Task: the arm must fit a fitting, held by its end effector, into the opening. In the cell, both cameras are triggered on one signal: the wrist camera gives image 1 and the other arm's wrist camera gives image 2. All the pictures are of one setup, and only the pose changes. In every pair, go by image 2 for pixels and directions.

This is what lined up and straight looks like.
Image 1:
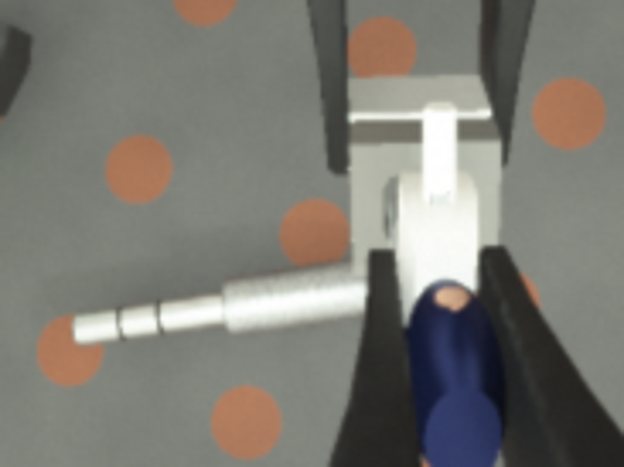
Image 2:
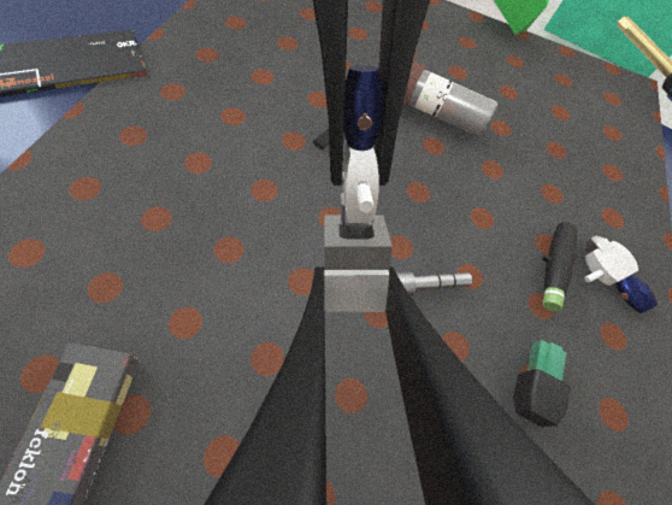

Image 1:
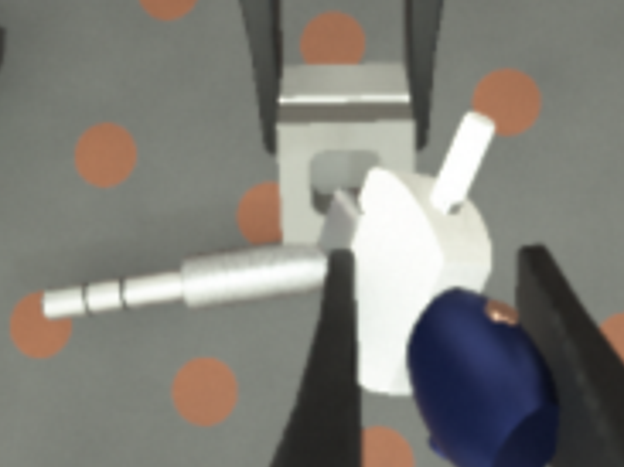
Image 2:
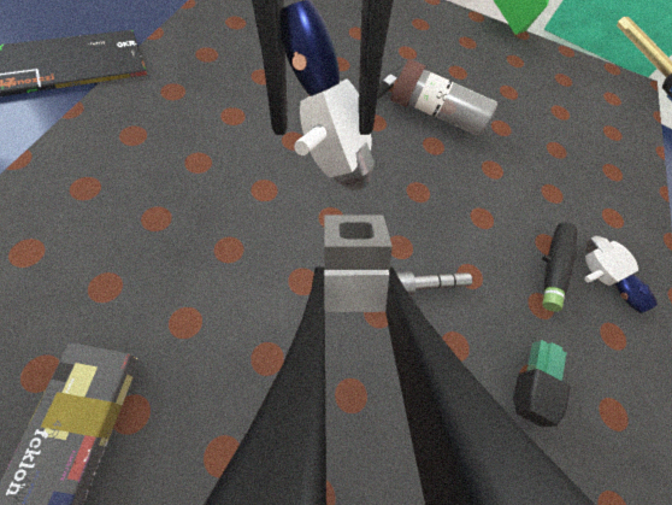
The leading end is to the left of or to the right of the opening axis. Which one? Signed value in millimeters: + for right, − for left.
0.5
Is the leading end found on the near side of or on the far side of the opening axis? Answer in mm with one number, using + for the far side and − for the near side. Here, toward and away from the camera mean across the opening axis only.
-4.7
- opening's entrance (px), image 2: (356, 229)
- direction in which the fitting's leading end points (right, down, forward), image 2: [0.36, 0.86, 0.37]

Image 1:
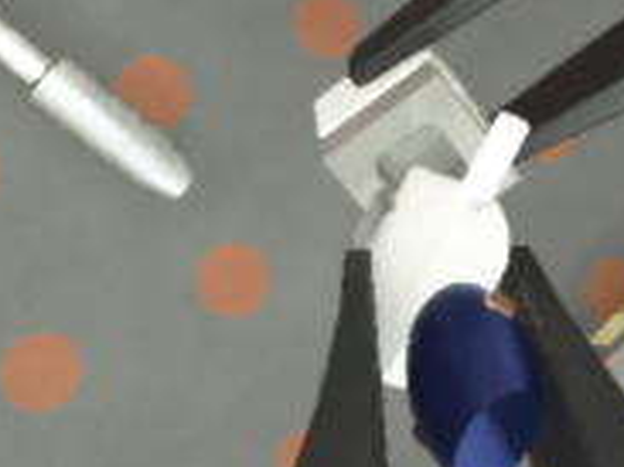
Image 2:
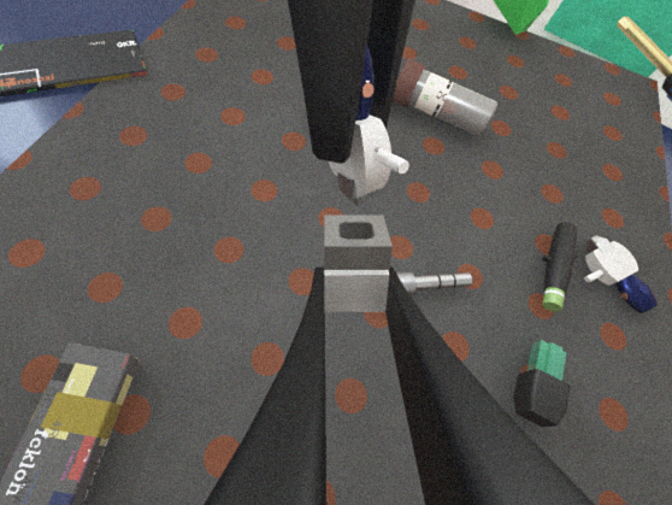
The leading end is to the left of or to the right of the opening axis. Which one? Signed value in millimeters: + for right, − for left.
0.5
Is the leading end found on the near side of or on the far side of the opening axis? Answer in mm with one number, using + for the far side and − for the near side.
5.3
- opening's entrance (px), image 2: (356, 229)
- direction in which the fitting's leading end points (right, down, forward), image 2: [0.11, 0.83, 0.55]

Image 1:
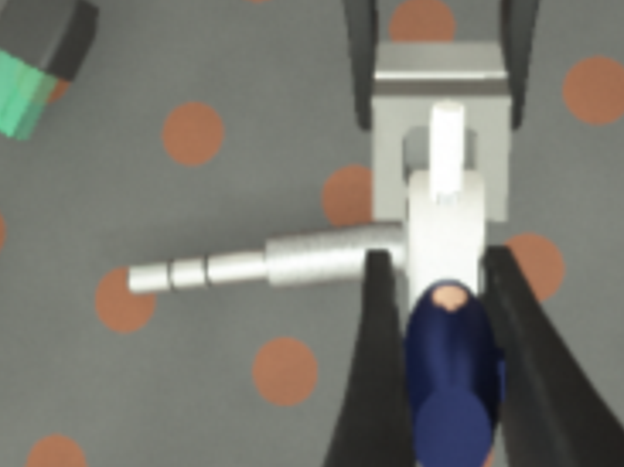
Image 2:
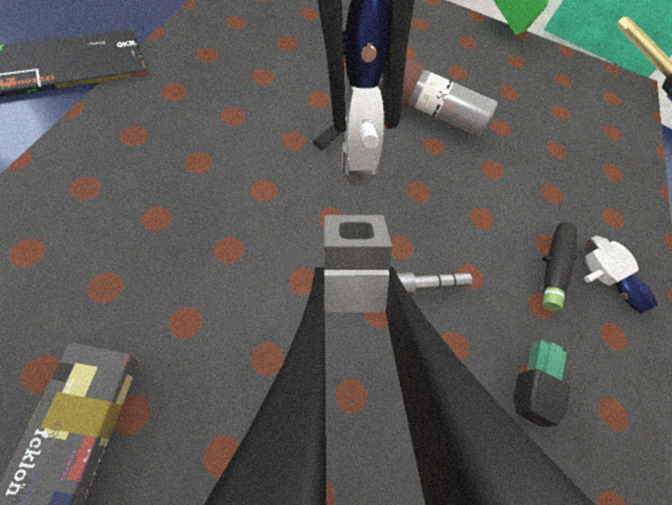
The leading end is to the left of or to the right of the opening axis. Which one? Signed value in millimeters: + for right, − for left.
0.1
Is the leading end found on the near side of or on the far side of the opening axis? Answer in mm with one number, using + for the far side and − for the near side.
0.1
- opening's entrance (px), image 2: (356, 229)
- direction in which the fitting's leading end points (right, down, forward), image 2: [-0.01, 0.87, 0.50]
